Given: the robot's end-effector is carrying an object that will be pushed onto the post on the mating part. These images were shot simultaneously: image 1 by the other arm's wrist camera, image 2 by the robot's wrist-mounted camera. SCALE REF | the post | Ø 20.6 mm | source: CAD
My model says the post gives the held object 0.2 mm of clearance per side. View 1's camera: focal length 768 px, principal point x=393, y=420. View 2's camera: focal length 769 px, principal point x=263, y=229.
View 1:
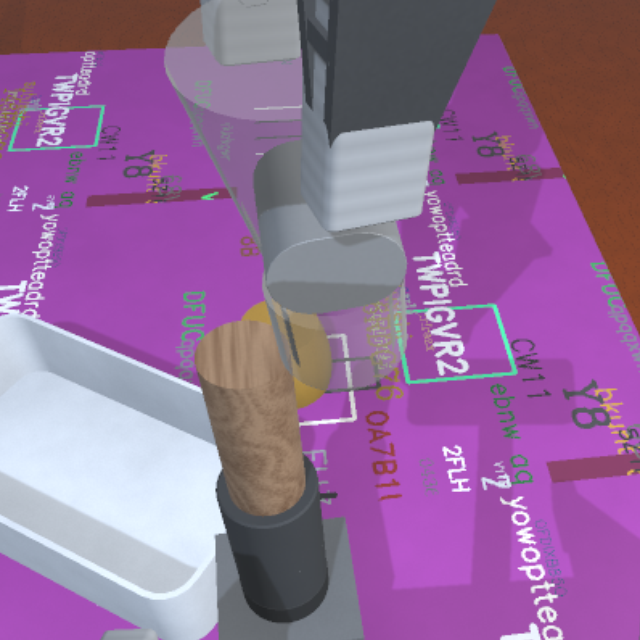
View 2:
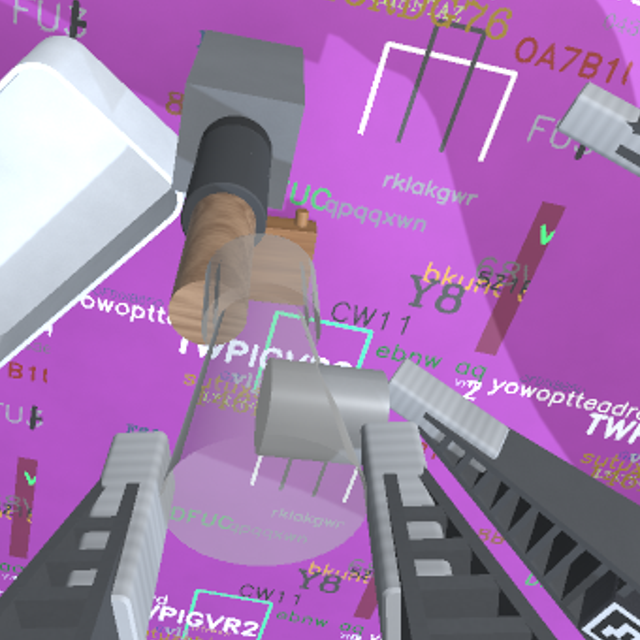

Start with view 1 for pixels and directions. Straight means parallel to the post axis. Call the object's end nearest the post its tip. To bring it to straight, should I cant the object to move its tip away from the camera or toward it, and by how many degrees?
Tip toward the camera, 4°
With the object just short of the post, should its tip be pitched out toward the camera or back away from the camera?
Out toward the camera
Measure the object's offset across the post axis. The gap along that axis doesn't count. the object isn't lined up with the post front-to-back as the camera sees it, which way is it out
forward, toward the camera
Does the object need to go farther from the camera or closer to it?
Farther from the camera, by 10.5 mm.
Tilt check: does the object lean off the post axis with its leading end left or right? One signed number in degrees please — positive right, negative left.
+5
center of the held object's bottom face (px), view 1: x=343, y=340
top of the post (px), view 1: x=242, y=353
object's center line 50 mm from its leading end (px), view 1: x=308, y=119
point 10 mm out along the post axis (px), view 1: x=235, y=319
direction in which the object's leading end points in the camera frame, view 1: [0.05, 0.56, 0.82]
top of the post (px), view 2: x=207, y=314
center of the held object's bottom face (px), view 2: x=260, y=278
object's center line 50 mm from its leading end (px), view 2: x=263, y=448
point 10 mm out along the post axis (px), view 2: x=203, y=337
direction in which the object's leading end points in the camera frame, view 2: [-0.01, -0.57, 0.82]
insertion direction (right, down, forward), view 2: [0.04, -0.49, 0.87]
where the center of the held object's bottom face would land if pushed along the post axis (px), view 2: x=262, y=253
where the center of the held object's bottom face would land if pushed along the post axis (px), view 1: x=344, y=378
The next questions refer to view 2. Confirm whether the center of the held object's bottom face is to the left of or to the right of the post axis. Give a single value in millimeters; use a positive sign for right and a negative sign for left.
+11.8
